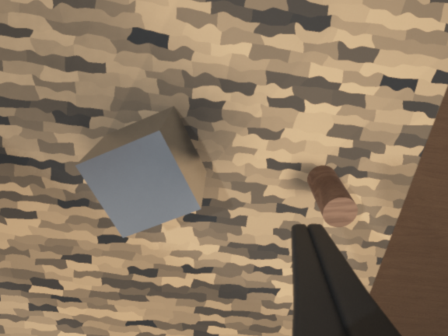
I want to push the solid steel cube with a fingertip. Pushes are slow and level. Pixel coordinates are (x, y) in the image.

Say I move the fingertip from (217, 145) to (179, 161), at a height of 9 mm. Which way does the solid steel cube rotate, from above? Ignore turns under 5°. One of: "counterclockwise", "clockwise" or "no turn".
clockwise
